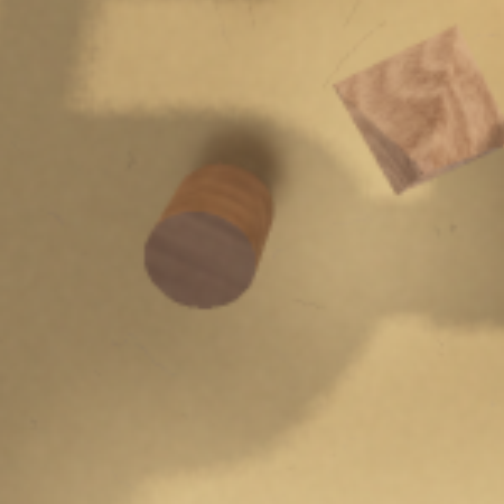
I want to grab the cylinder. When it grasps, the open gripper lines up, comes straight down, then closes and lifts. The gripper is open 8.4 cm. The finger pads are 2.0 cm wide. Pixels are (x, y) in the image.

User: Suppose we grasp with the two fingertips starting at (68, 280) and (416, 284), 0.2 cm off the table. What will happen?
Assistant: It slips out as the fingers close.
